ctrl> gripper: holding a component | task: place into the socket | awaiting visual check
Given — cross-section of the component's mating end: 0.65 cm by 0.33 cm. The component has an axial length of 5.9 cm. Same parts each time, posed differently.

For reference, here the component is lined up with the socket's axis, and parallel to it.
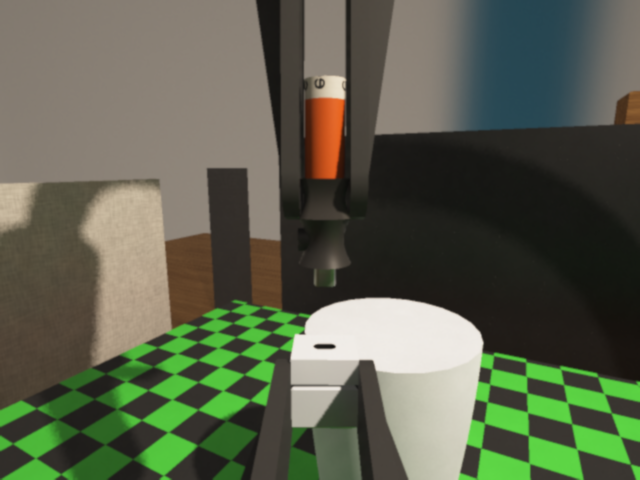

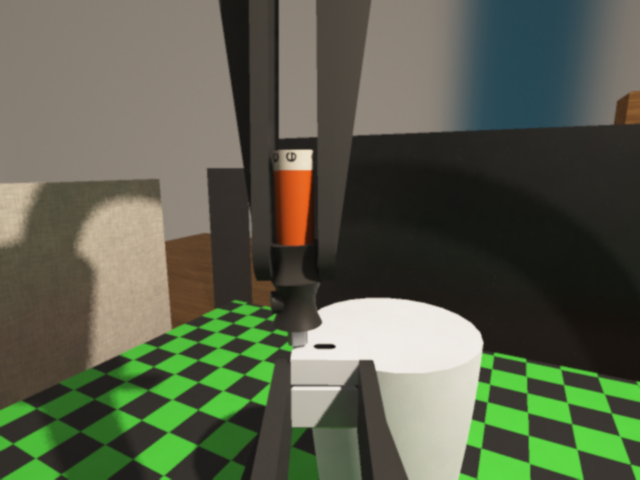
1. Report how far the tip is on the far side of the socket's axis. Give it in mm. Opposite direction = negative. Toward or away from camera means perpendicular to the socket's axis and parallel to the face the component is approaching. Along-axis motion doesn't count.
0.0
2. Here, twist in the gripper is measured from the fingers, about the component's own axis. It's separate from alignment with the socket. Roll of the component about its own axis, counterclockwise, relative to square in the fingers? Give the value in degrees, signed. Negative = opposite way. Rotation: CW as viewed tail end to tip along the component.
14.0
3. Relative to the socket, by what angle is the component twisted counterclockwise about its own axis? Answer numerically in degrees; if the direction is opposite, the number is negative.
14.0
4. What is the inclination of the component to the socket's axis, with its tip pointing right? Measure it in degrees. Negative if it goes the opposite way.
0.6
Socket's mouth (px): [324, 346]

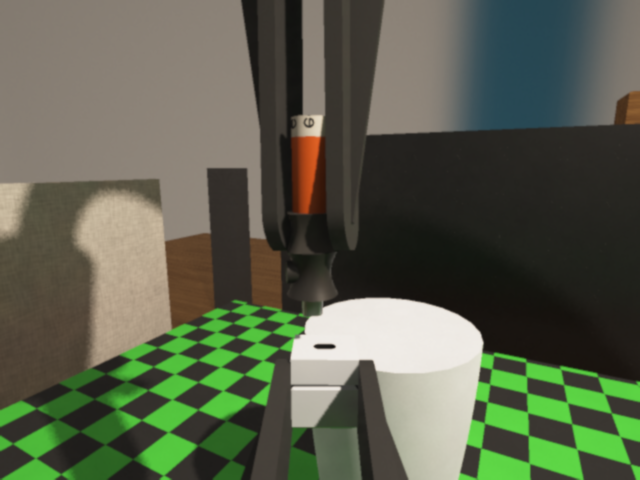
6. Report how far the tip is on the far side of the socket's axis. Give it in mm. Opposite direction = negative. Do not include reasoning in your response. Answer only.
0.8
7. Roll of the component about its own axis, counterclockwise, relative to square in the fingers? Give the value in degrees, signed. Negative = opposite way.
25.2
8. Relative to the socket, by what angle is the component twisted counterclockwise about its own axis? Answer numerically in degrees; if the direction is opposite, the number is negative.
10.8
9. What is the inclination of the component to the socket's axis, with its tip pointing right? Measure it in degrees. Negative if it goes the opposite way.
0.0
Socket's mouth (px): [324, 346]

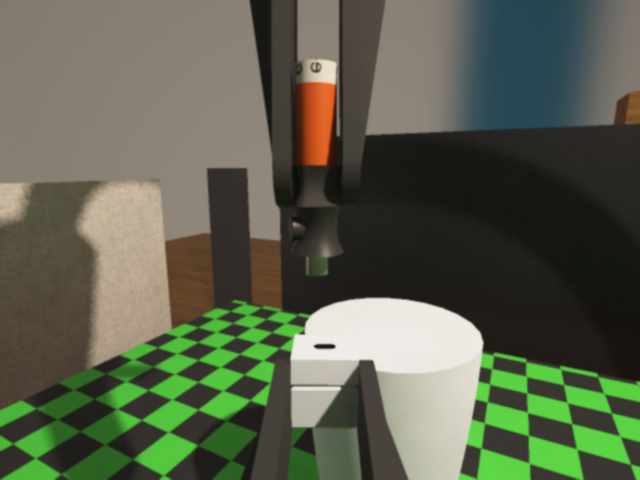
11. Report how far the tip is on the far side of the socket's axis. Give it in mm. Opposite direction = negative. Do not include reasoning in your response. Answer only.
-1.1
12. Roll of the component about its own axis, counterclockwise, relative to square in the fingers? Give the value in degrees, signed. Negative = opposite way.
17.0
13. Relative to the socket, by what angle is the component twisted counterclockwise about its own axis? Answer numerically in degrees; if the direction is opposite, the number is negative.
17.0
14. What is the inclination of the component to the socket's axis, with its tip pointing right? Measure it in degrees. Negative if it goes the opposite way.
0.0
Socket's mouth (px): [324, 346]

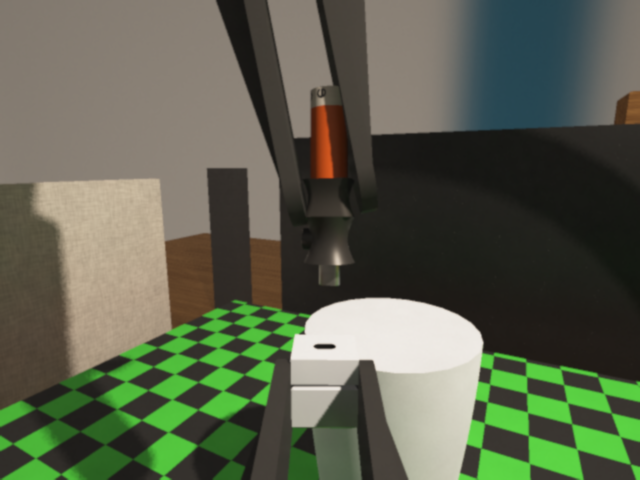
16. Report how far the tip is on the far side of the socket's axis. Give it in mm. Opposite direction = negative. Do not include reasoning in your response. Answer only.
1.8
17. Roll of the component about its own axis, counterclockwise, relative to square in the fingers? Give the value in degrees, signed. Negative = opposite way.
-10.9
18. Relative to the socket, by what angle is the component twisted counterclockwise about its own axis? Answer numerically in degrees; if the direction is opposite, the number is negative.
-11.7
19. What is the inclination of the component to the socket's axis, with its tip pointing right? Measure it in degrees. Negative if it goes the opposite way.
0.2
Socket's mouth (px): [324, 346]

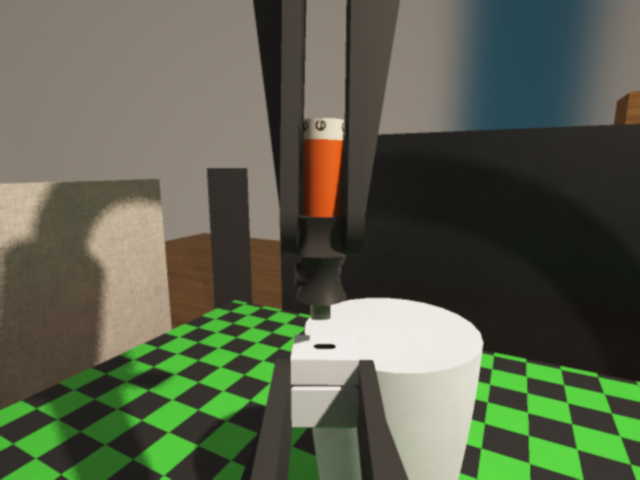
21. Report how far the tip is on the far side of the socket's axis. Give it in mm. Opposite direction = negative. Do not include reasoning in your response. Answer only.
-0.1
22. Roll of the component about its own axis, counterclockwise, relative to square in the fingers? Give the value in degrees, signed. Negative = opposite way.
6.9
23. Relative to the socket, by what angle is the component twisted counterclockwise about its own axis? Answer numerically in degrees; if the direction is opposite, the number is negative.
6.9
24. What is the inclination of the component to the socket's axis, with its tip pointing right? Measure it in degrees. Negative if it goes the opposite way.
-1.0
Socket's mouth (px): [324, 346]

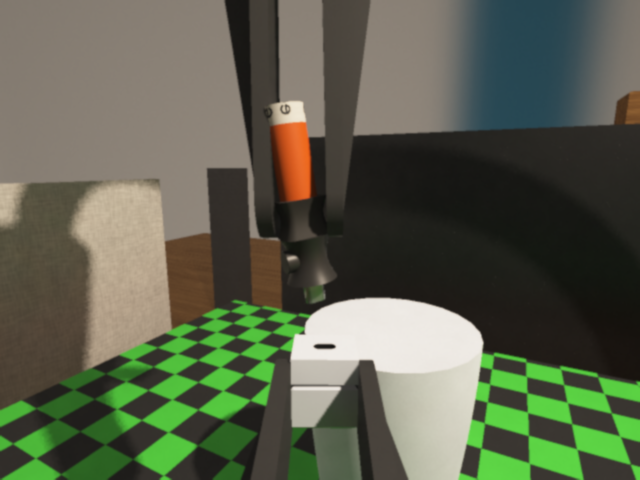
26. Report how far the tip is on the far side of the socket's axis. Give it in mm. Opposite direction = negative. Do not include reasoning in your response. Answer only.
2.1
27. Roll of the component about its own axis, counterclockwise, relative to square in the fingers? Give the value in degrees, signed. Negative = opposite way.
26.6
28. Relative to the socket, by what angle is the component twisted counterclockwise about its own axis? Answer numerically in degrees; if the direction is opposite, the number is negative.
26.5
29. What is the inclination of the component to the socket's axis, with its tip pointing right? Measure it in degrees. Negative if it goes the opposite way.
8.8
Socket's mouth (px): [324, 346]

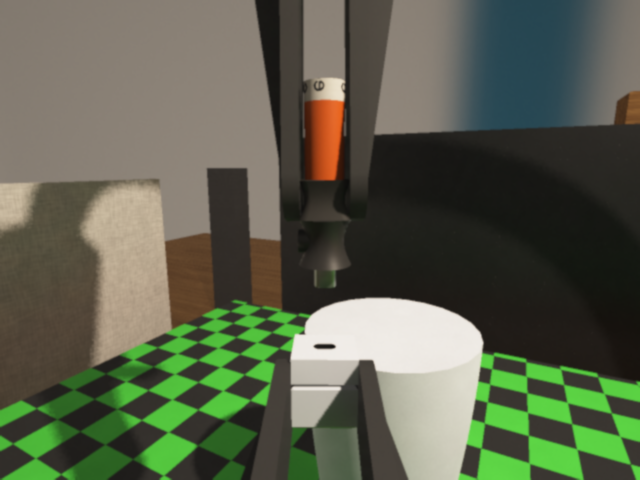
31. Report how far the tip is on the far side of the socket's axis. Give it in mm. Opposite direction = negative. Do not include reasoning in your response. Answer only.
0.2
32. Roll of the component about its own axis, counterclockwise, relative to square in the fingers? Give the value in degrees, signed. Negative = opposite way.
0.0
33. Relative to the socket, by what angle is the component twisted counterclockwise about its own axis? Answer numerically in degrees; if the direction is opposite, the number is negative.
0.0
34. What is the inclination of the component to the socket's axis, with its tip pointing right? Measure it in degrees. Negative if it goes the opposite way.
0.3
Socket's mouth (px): [324, 346]
